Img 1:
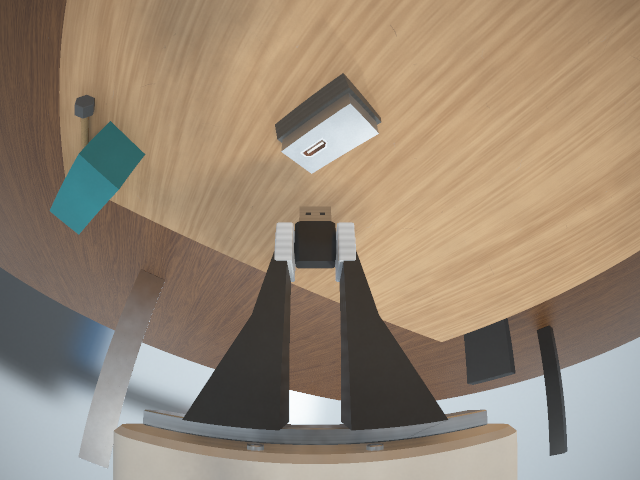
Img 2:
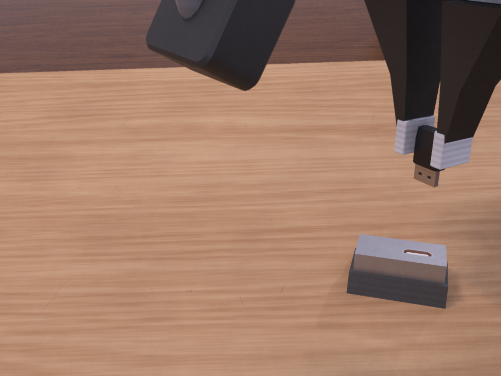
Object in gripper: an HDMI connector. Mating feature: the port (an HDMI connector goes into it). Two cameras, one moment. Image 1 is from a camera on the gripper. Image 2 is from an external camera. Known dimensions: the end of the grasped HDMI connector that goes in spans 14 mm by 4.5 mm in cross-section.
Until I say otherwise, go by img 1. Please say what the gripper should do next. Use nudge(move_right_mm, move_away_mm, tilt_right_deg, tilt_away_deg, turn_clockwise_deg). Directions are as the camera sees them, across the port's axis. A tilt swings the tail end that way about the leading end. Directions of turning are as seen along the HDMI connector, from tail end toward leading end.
nudge(-0.1, 0.1, 0, 0, -42)
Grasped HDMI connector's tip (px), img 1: (315, 209)
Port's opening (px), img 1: (315, 148)
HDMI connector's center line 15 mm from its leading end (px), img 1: (315, 237)
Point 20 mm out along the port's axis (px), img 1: (315, 175)
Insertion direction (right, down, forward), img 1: [0.00, -0.88, 0.48]
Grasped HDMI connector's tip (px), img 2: (426, 182)
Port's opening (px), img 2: (417, 252)
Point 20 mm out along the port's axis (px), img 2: (422, 219)
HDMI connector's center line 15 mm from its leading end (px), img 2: (430, 154)
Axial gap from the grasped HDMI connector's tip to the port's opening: 40.8 mm
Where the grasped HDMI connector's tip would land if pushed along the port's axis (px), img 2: (417, 252)
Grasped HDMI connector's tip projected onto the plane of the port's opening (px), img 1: (315, 148)
